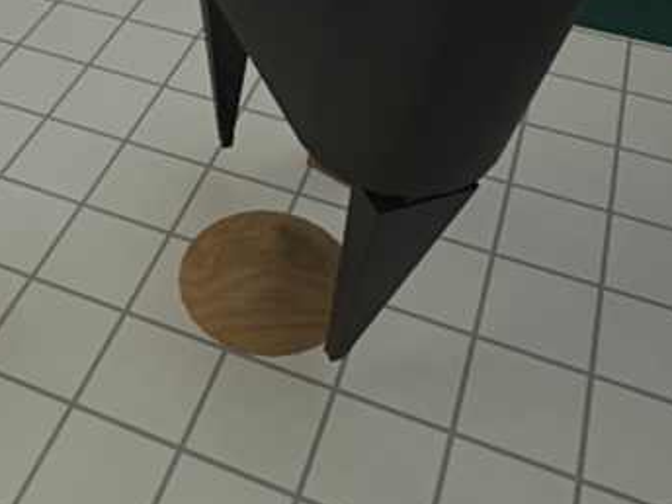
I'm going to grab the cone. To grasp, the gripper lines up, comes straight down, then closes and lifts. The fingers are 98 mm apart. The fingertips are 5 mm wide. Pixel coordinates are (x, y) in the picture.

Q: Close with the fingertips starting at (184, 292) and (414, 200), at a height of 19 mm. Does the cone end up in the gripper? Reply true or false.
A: false
